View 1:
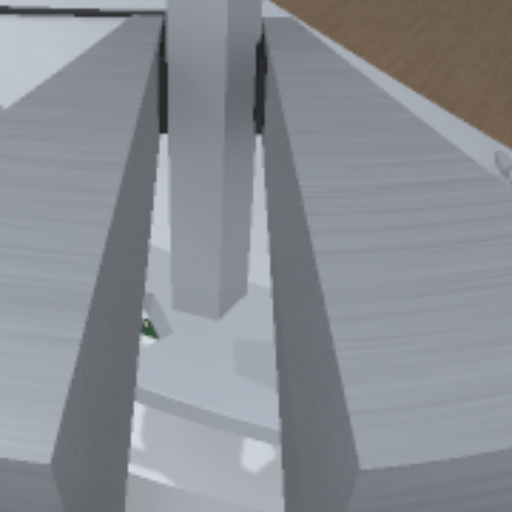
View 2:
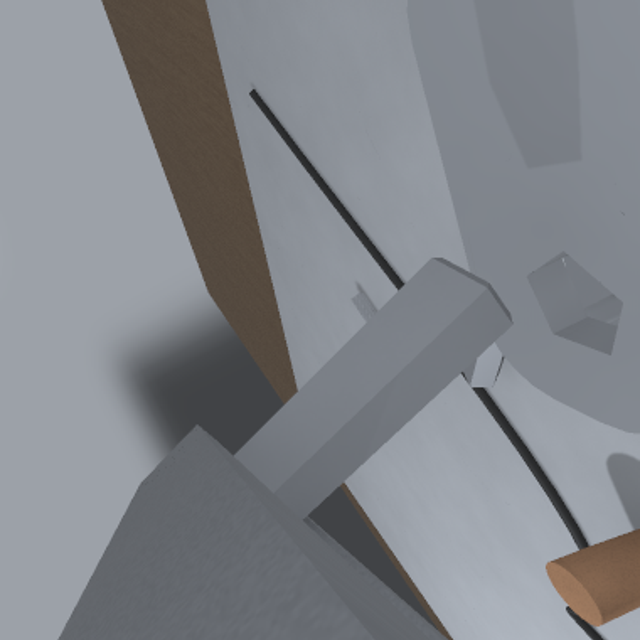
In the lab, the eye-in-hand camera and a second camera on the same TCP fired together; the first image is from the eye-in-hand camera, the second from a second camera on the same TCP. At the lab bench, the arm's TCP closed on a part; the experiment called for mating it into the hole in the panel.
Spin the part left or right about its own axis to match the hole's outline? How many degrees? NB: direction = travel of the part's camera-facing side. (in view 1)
Left, 7.3°
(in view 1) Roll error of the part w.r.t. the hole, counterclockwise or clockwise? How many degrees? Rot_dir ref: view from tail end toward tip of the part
Counterclockwise, 7.3°
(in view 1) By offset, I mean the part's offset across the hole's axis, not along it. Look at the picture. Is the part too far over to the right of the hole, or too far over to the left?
right
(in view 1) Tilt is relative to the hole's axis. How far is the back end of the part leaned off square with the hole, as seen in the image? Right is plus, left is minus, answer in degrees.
-20.5°
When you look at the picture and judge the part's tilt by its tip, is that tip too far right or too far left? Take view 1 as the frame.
The tip is too far right.
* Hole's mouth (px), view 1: (131, 316)
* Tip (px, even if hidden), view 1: (206, 296)
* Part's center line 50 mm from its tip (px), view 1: (208, 108)
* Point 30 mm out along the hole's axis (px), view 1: (178, 234)
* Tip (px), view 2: (470, 286)
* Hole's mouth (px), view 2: (573, 304)
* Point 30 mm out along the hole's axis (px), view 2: (406, 385)
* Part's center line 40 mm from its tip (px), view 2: (295, 456)
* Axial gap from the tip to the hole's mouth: 15 mm
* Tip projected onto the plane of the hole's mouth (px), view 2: (561, 241)
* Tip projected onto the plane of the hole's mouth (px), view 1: (181, 334)
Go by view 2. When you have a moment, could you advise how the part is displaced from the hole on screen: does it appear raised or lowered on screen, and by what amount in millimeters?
Raised, 10 mm
